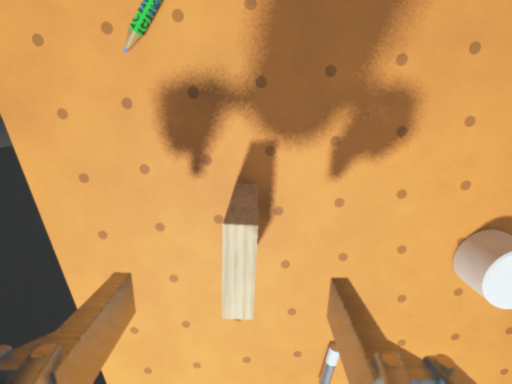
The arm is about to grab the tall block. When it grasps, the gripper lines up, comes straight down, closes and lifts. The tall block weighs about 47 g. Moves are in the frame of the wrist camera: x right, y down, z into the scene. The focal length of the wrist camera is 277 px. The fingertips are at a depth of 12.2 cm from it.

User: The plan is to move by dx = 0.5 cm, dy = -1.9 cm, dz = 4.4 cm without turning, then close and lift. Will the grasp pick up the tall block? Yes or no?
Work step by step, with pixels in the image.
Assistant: Open fingertips: (174, 235) and (317, 238)
Their height above the table: 5.5 cm
Way in: clear.
The fingers overlap it by 2.4 cm from their tips.
Width at the pads: 1.8 cm
Once gripped, the pads press on it head-on.
Weight: about 47 g
Center of mass: (242, 240), 1.0 cm horizontally from the middle of where it's gripped
The pads can hold that.
Answer: Yes

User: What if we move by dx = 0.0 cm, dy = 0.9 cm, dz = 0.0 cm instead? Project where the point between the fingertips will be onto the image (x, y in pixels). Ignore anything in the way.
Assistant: (231, 315)

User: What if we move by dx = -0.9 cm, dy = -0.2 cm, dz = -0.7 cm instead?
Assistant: (208, 297)

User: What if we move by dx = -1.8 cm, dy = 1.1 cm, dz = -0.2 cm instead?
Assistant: (189, 322)

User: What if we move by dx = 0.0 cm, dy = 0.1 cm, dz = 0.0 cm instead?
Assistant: (231, 297)

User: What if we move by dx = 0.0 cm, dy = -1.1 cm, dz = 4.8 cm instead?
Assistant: (238, 248)

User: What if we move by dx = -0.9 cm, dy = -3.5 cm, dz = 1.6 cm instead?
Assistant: (216, 214)
